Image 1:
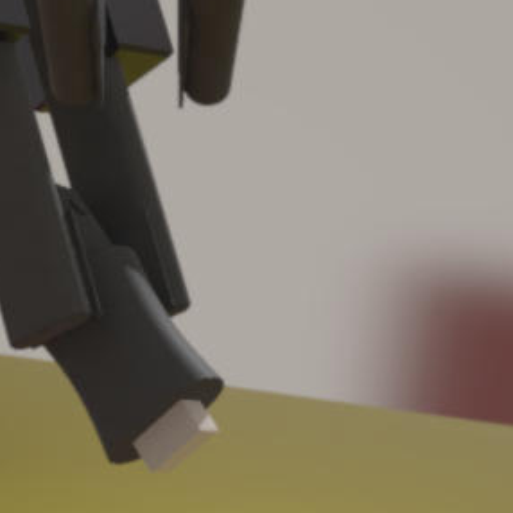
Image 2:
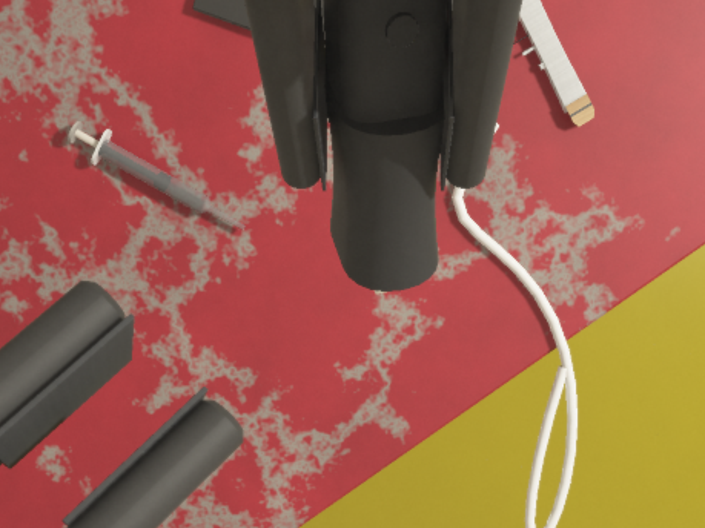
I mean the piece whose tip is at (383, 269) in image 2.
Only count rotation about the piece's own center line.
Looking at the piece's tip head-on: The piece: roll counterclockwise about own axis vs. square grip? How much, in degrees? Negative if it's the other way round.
-15
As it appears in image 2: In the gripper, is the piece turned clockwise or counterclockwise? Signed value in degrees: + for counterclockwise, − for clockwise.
15
